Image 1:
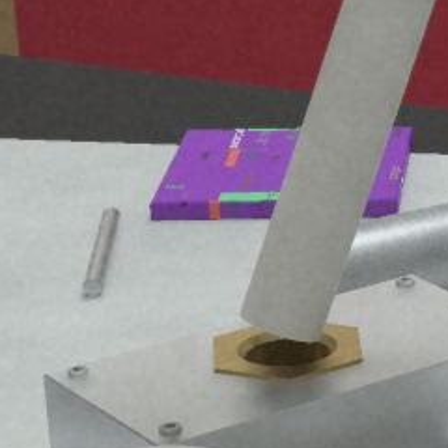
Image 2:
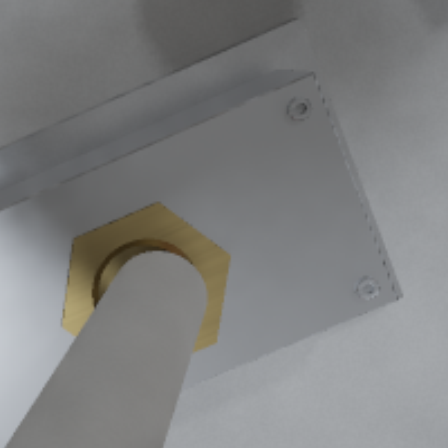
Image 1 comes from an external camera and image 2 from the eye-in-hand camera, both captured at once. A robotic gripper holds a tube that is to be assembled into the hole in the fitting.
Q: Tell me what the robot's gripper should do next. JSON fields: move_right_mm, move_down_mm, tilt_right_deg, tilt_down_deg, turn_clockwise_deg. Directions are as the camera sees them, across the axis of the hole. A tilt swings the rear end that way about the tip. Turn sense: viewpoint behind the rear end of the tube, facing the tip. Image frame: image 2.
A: {"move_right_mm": -1.3, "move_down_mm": 0.5, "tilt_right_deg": 22, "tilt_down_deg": -3, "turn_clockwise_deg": 0}
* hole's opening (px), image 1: (287, 347)
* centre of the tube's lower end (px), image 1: (280, 325)
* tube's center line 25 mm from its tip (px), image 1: (315, 219)
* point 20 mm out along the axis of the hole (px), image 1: (281, 261)
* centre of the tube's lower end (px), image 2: (159, 295)
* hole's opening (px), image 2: (146, 291)
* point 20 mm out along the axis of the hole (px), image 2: (172, 318)
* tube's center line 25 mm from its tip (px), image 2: (140, 336)
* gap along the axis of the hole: 5.4 mm
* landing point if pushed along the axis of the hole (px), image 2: (152, 289)
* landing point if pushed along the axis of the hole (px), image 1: (281, 348)
